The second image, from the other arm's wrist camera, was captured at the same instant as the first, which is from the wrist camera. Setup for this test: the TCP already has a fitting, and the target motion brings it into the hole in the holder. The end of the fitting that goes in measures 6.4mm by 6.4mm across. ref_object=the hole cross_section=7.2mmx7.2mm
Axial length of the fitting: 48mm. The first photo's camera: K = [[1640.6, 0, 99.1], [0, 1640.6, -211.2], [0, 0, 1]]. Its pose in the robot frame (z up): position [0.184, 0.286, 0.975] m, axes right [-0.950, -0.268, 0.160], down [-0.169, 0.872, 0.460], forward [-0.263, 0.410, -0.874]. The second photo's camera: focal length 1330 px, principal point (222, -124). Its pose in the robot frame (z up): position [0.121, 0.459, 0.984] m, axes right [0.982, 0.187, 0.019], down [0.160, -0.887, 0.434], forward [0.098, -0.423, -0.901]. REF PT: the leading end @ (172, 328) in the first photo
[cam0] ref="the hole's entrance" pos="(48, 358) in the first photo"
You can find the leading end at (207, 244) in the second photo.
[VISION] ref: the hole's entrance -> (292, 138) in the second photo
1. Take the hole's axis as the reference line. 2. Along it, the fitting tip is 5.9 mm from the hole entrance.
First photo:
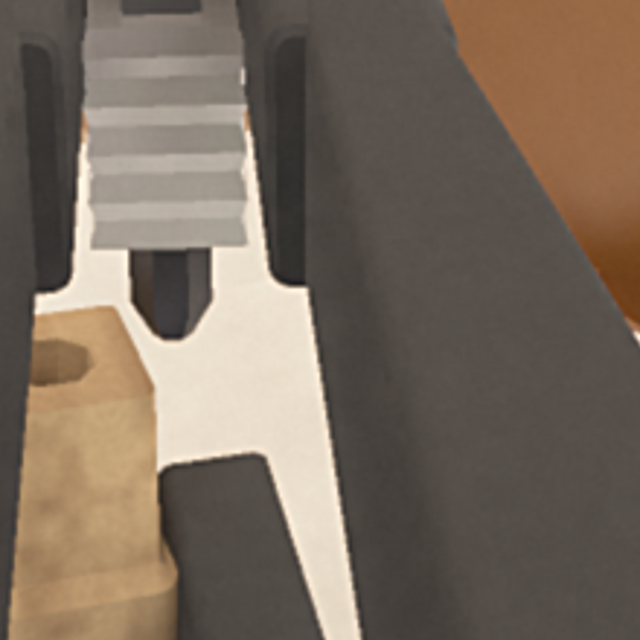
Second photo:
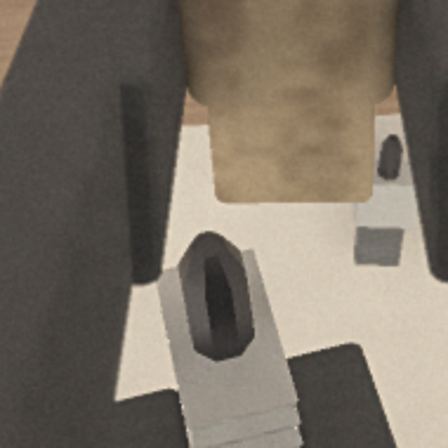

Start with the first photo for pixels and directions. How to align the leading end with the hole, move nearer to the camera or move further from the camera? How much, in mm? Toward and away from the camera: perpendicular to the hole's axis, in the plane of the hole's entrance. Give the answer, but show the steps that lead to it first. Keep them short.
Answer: The first photo: leading end at (172, 328), hole at (48, 358)
The second photo: leading end at (207, 244), hole at (292, 138)
Let g be the gap along the axis, d the offset away from the first photo's camera, and s the offset to the right in the first photo
s ≈ 10.0 mm
In the first photo it looks 1.8 mm out along the axis: 0.86 g + 0.5 d - 0.02 s = 1.8
In the second photo it looks 9.9 mm out along the axis: 0.59 g - 0.79 d + 0.17 s = 9.9
Solving: g = 5.8 mm, d = -6.0 mm
So: Further, 6.0 mm

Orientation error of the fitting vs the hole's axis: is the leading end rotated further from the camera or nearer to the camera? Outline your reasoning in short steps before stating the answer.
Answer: Leading end at (172, 328)
20 mm back along its center line: (164, 101)
If it were straight, that would be at (169, 85)
The difference has a component of 13.4 px nearer to the camera
At about 5.05 px/mm, that's 13.4 / 5.05 = 2.7 mm
Its tail end leans asin(2.7 / 20) = 8° that way, so its leading end points further from the camera
So: Further

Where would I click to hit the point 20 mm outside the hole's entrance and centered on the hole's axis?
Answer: (41, 129)

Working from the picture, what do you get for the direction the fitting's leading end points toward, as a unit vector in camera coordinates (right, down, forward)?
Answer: [0.04, 0.95, 0.32]

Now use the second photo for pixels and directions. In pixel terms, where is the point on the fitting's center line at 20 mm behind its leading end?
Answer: (228, 369)

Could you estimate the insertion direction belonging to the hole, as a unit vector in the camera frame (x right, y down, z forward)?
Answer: [-0.05, -0.74, -0.67]

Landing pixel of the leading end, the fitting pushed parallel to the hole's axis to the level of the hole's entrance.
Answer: (203, 209)

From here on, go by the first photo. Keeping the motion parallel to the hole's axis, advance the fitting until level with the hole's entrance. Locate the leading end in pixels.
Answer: (173, 397)

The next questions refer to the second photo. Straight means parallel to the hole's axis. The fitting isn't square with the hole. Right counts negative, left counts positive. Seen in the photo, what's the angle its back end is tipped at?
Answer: -2°
